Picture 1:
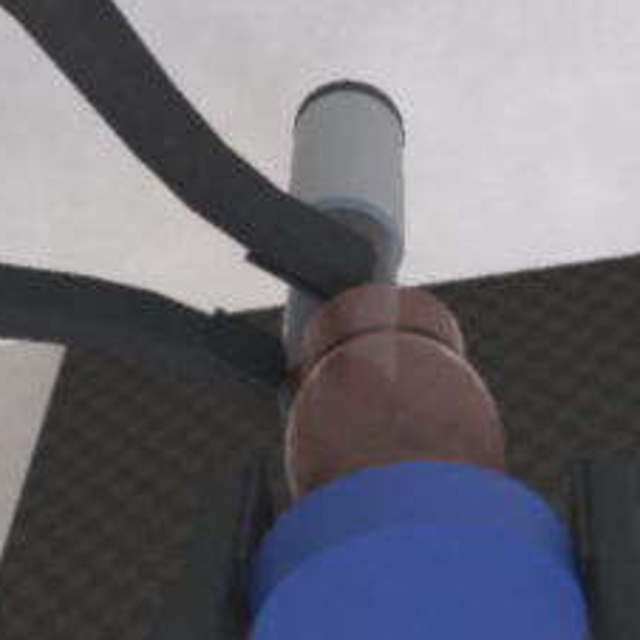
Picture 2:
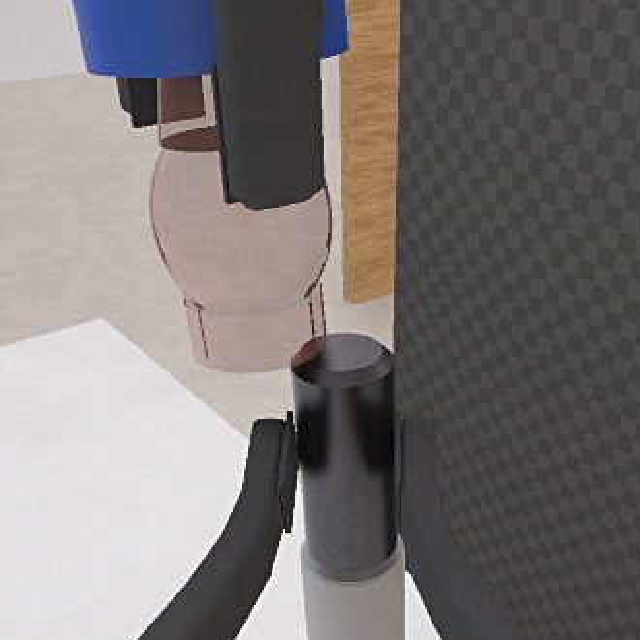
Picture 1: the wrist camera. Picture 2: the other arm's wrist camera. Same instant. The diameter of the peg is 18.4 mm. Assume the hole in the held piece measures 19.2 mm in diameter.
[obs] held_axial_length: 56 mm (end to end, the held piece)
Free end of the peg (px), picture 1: (337, 410)
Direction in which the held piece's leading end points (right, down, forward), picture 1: [-0.12, -0.69, 0.71]
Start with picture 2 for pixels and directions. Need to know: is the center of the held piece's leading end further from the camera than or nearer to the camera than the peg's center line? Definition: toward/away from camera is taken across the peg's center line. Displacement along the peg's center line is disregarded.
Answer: Further
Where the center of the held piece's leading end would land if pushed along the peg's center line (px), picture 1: (381, 344)
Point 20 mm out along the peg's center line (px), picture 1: (333, 501)
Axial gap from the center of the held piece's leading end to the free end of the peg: 1.1 mm
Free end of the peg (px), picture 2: (341, 351)
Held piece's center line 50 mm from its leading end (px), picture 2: (215, 27)
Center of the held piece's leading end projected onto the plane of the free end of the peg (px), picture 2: (261, 351)
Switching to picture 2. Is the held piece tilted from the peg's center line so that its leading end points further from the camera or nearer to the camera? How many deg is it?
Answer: Nearer, 4 deg
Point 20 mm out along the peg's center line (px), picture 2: (335, 240)
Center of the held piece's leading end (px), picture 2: (260, 346)
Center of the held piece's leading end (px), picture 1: (381, 349)
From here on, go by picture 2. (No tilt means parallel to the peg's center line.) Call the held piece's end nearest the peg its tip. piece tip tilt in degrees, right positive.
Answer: 2
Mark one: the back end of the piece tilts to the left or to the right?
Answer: left
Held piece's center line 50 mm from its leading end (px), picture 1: (416, 606)
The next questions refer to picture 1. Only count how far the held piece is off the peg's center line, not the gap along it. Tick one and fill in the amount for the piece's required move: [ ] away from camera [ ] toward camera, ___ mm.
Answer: Away from camera, 12.5 mm
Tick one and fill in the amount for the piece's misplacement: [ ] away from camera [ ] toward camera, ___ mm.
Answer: Toward camera, 12.5 mm
